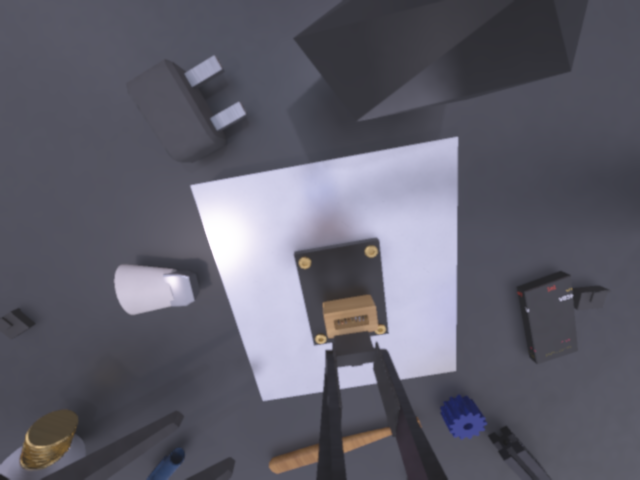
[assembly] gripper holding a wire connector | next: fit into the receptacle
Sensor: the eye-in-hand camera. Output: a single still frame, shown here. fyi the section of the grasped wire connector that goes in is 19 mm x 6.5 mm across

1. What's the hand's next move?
Move the wire connector 1.8 mm to the right and 4.9 mm nearer to the camera. Then slide it straight in.
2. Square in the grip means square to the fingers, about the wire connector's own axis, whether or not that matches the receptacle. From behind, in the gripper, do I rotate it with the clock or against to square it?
with
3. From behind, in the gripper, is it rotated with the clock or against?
against
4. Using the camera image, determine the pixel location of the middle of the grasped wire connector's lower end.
(351, 337)
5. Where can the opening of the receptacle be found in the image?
(351, 322)
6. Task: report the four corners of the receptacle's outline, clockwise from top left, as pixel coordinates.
(333, 319), (367, 314), (369, 324), (335, 330)
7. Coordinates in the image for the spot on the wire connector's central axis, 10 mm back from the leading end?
(354, 351)
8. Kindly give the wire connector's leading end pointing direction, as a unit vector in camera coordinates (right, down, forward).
[-0.02, -0.31, 0.95]
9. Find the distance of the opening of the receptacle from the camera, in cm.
14.0 cm
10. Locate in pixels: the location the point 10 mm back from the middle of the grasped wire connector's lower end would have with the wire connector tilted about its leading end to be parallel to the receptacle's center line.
(354, 351)
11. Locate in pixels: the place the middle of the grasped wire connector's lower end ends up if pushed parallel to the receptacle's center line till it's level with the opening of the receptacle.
(349, 330)
